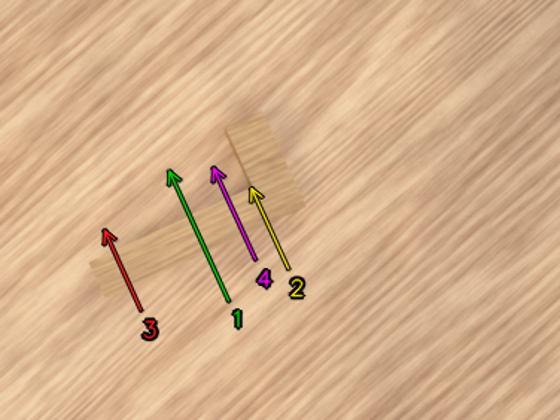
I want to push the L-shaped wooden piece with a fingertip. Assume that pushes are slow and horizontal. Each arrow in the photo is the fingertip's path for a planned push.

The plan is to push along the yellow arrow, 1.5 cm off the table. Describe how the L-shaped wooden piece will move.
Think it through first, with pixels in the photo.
The push goes from (288, 269) to (251, 188).
In the photo, it goes mostly up.
The center of mass is at (211, 214).
The push's line passes right of the center of mass.
Pushing up, right of the center of mass, turns it counterclockwise.
Answer: It slides, and turns counterclockwise by about 20° (seen from above).
